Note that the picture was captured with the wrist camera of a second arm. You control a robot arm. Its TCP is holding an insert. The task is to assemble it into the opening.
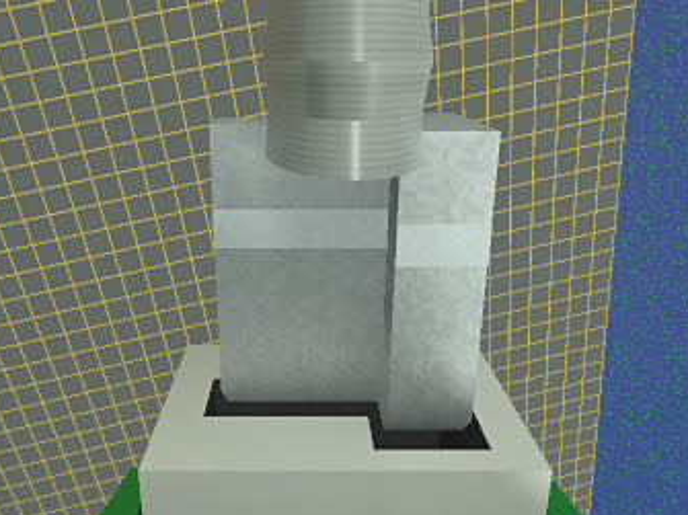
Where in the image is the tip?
[337, 387]
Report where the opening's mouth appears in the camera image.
[337, 396]
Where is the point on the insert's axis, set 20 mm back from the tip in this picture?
[341, 230]
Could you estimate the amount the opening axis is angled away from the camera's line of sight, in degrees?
69
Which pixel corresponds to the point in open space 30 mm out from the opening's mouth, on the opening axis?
[342, 144]
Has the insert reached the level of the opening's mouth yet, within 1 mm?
yes
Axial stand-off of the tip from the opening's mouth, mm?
0 mm
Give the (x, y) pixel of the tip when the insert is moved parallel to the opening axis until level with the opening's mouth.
[337, 388]
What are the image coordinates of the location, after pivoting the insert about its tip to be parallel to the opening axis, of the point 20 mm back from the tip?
[341, 230]
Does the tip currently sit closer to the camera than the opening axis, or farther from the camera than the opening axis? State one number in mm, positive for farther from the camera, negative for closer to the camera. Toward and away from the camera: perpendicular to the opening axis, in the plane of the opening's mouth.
3
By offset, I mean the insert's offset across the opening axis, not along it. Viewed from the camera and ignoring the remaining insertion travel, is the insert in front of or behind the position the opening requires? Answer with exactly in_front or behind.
behind
